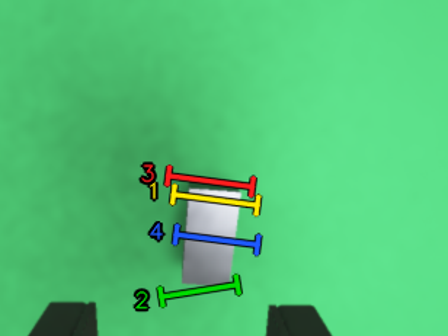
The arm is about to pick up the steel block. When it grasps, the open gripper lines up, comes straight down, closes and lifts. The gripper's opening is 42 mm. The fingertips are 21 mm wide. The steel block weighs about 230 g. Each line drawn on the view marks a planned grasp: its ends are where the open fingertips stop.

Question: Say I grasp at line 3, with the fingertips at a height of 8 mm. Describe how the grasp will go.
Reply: It's held firmly, and lifts cleanly.
